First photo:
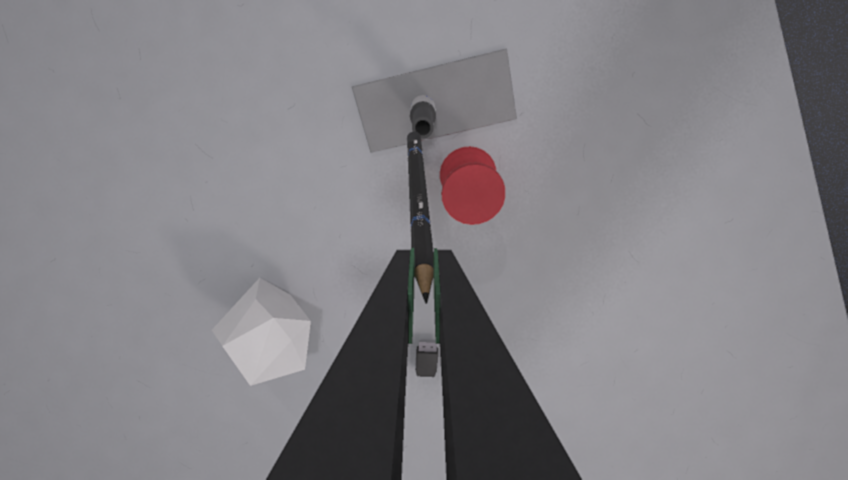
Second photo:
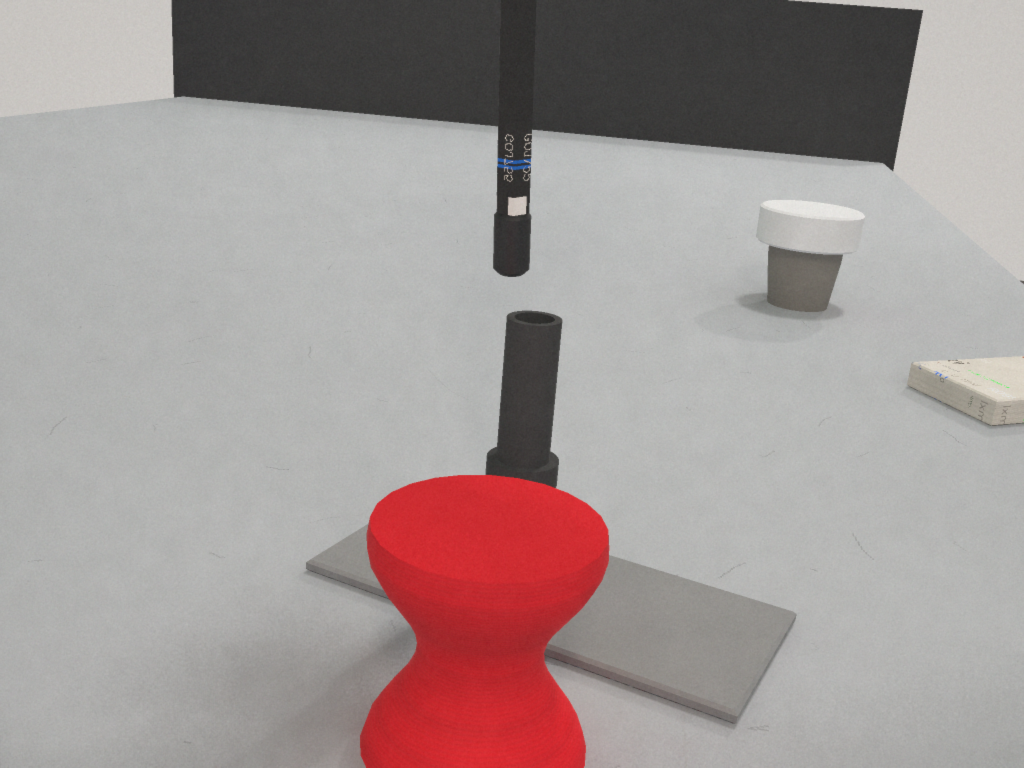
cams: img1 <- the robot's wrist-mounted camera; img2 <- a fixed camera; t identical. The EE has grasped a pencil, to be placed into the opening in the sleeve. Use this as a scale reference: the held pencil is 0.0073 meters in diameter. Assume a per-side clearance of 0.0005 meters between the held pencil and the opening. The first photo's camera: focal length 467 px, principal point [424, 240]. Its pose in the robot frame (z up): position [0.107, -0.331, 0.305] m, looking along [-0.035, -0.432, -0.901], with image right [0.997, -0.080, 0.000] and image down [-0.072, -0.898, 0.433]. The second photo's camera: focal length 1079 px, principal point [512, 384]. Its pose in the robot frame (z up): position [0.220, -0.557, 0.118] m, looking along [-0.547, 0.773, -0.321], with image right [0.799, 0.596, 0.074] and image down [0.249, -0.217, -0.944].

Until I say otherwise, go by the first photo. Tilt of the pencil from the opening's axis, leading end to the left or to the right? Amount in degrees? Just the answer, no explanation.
Left, 3 degrees
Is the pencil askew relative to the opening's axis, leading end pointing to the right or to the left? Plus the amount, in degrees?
Left, 3 degrees
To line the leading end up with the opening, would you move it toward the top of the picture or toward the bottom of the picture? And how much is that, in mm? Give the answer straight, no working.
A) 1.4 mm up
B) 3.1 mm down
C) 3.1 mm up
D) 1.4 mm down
C
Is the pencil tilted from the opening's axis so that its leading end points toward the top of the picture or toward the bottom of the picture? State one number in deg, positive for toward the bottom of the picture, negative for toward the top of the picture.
-7
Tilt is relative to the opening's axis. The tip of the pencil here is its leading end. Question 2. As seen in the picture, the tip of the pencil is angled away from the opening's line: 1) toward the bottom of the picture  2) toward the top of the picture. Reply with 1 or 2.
2
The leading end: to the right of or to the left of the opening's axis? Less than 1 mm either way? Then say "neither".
Left
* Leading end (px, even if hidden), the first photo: [413, 137]
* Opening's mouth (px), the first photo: [422, 127]
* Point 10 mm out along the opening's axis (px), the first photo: [422, 132]
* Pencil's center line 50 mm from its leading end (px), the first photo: [417, 180]
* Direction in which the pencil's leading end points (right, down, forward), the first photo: [-0.05, -0.54, 0.84]
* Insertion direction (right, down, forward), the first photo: [0.00, -0.43, 0.90]
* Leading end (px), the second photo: [511, 272]
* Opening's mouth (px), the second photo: [534, 318]
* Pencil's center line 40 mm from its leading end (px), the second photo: [516, 65]
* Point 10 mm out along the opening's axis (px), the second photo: [538, 269]
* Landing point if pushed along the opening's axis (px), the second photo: [507, 315]
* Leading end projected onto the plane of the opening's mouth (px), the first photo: [414, 133]
